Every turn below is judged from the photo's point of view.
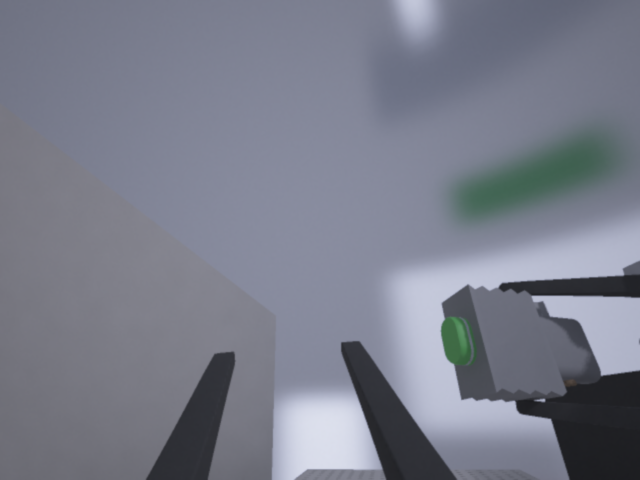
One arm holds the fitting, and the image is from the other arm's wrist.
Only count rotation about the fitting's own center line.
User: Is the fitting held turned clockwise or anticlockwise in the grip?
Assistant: anticlockwise
